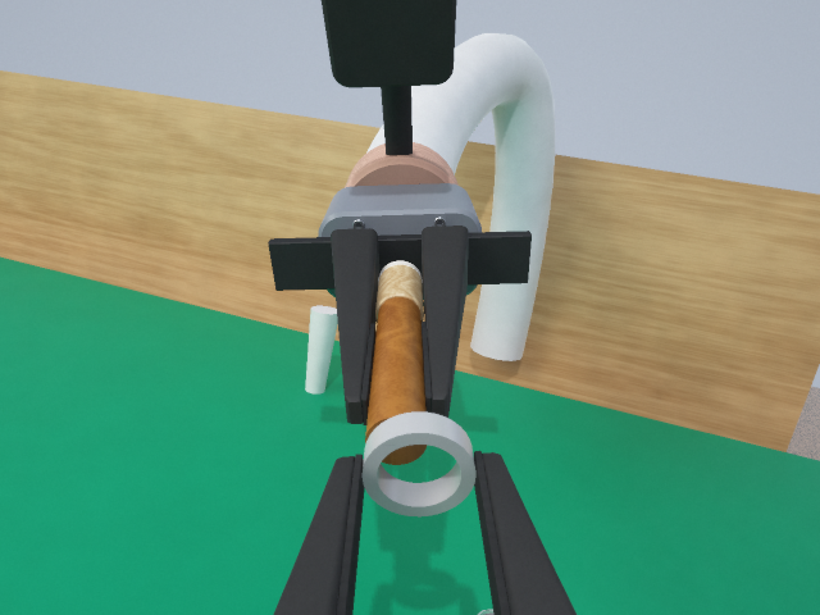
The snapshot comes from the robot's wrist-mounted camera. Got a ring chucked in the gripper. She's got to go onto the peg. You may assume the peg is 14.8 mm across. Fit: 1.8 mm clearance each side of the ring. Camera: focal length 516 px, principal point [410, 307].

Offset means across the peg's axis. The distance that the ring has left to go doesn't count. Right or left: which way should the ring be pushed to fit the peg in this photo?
It should be pushed to the left.
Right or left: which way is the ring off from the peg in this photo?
It's off to the right.
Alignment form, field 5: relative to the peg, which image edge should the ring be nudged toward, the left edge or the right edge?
Left edge
